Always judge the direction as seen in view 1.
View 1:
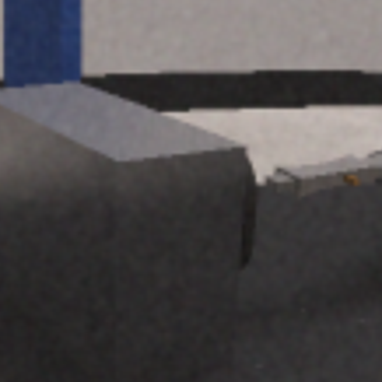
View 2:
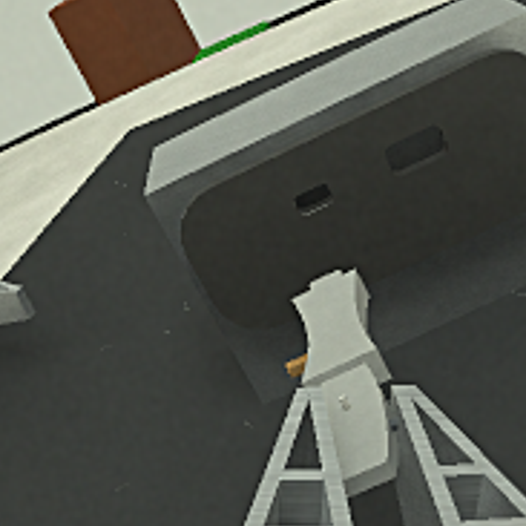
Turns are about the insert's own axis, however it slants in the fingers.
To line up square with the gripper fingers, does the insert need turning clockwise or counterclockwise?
Counterclockwise

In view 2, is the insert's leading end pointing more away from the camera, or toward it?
Away
